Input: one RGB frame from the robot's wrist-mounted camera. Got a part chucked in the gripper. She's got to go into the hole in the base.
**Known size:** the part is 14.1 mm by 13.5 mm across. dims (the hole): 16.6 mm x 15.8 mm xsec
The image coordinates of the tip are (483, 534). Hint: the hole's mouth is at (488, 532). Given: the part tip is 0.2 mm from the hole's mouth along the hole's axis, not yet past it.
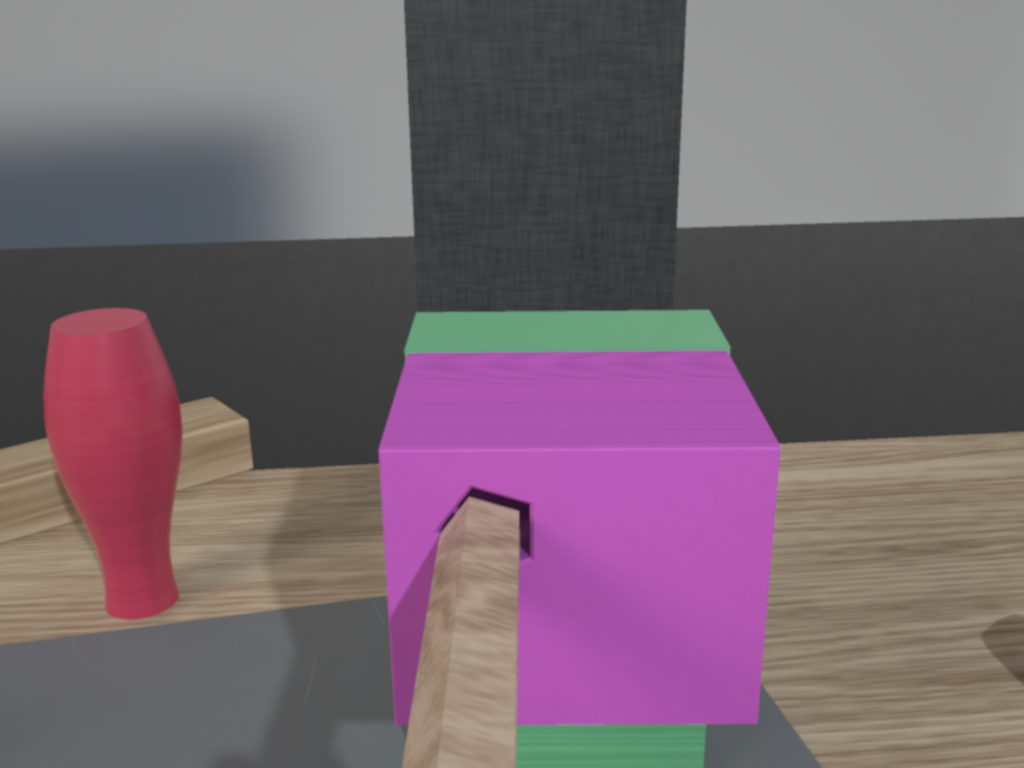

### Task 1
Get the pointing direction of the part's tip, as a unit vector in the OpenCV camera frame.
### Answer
[0.01, -0.34, 0.94]
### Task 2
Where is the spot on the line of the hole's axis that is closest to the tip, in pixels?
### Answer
(488, 533)
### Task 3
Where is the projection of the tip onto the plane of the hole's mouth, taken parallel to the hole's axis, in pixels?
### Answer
(483, 533)
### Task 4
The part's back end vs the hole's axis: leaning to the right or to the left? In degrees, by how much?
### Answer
0°
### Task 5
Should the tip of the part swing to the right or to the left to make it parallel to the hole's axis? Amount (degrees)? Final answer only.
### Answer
0°
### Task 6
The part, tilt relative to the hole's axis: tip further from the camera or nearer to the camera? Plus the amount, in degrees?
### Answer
0°
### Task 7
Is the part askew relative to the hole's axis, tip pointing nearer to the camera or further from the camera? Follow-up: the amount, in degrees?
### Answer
0°
